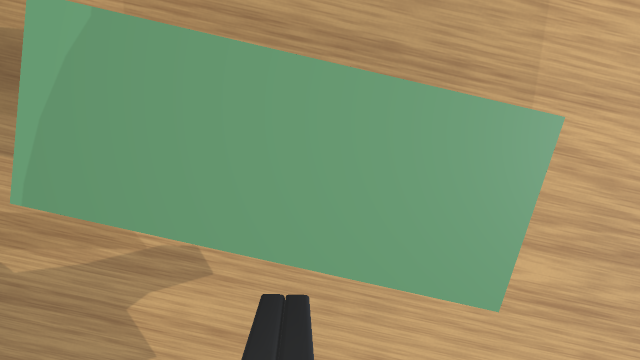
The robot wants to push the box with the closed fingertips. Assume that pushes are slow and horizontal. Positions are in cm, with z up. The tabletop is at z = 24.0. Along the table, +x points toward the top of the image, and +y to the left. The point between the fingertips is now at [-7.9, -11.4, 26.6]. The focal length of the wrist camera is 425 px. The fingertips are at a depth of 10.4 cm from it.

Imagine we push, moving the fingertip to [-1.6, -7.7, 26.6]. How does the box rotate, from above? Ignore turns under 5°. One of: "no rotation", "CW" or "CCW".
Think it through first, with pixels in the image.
The push goes from [285, 307] to [109, 37].
In the image, it goes mostly up.
The center of mass is at [295, 139].
The push's line passes left of the center of mass.
Pushing up, left of the center of mass, turns it clockwise.
Answer: CW

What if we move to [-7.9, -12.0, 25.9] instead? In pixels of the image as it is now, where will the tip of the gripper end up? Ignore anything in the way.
[310, 294]

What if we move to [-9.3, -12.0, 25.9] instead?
[311, 343]

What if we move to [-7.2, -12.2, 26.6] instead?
[318, 277]

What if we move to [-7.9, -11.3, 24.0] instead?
[290, 265]
